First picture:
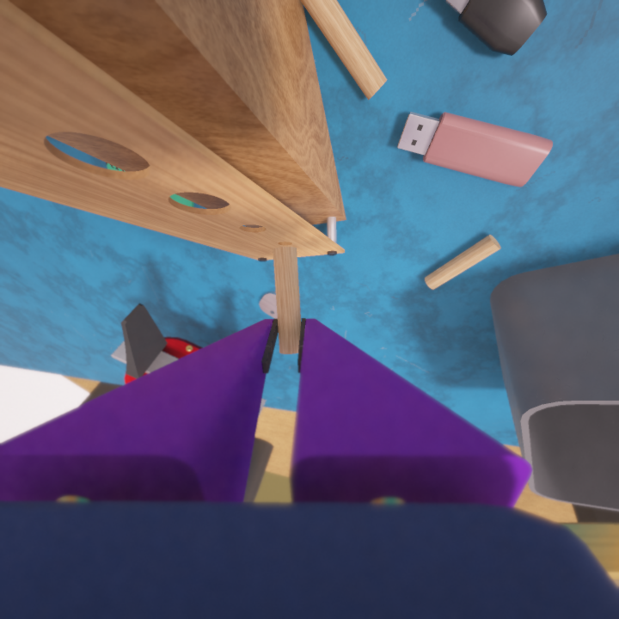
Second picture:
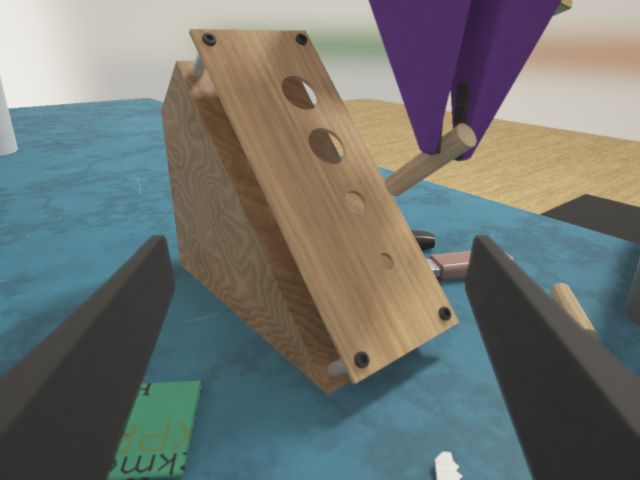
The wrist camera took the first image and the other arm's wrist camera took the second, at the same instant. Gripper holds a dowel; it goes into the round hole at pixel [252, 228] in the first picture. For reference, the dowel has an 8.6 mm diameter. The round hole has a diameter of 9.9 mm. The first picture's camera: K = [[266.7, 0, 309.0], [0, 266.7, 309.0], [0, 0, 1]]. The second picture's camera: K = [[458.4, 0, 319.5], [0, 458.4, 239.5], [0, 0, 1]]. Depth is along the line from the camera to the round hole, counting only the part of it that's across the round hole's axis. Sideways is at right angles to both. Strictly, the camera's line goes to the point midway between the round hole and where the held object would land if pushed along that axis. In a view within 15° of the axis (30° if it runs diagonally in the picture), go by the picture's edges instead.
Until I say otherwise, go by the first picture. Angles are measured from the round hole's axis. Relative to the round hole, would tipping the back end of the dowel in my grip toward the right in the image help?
No
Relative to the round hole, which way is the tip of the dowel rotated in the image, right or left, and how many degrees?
Left, 3 degrees
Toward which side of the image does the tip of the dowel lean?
Left
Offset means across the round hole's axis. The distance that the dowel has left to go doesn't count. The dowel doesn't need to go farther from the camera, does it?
Yes, it does.
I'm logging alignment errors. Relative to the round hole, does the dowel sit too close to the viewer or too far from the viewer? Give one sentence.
It sits too close to the viewer.
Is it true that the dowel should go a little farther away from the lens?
Yes
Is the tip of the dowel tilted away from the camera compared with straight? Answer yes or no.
no
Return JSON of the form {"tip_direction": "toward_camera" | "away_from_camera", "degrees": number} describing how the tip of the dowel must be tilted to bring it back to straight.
{"tip_direction": "away_from_camera", "degrees": 2}
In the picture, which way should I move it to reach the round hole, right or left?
left
